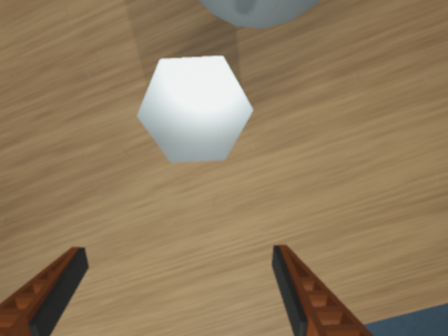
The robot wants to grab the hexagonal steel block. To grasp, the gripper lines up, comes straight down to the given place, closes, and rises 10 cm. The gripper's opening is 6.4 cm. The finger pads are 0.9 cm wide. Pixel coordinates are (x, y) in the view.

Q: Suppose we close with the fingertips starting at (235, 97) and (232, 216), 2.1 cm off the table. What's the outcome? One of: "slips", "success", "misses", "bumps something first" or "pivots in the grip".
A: bumps something first
